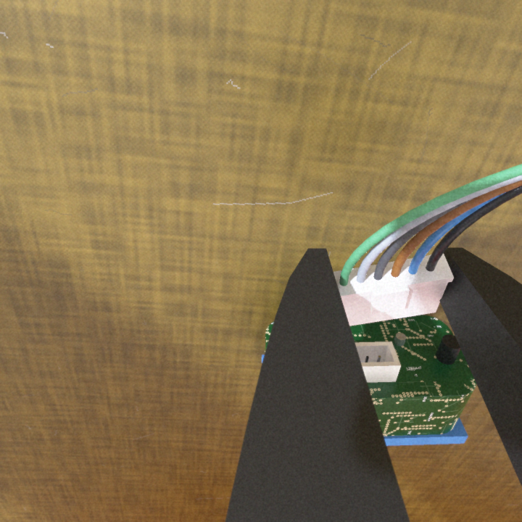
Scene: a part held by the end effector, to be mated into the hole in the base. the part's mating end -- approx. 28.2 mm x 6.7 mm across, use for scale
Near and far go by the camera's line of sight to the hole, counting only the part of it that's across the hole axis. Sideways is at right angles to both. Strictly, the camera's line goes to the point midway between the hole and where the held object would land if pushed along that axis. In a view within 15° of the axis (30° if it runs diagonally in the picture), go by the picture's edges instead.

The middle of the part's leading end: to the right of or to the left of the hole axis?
right

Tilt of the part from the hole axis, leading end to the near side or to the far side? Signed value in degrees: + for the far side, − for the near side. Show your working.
If it were straight, the part would be seen about 48° from end-on
It's seen about 26° from end-on
Its tail end leans 48 - 26 = 22° to the near side, so its leading end points to the far side
Answer: 22

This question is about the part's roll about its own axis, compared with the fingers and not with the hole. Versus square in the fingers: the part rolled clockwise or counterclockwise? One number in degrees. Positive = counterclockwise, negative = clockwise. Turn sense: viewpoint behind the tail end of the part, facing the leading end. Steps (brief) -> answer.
Across its leading end, its midline runs from [331, 318] to [431, 302]
Square in the fingers, that would run from [331, 315] to [432, 305]
So it's rolled about 4° counterclockwise
Answer: 4

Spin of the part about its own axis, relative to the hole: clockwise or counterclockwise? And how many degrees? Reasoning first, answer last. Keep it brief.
Across its leading end, its midline runs from [331, 318] to [431, 302]
Matched to the hole, that would run from [331, 317] to [431, 303]
So it's rolled about 2° counterclockwise
Answer: 2° counterclockwise

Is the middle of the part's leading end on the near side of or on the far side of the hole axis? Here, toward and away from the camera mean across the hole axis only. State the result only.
near side

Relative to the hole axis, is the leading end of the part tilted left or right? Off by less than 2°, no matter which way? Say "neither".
right

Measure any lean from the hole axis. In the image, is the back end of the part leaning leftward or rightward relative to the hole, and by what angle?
Leftward, 3°

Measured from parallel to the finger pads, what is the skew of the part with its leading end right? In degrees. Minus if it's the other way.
12

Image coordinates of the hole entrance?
[350, 354]

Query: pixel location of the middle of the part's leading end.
[381, 310]

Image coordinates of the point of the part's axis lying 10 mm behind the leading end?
[383, 293]

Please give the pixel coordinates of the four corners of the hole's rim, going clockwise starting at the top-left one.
[307, 347], [388, 345], [394, 361], [310, 363]

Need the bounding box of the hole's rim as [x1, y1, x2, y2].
[307, 345, 394, 363]

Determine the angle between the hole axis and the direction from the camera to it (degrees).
41

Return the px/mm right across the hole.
3.0

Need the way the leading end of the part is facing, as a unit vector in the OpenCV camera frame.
[0.18, 0.54, 0.82]

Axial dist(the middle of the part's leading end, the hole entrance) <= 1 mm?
no

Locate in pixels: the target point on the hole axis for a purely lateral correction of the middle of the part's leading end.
[362, 292]
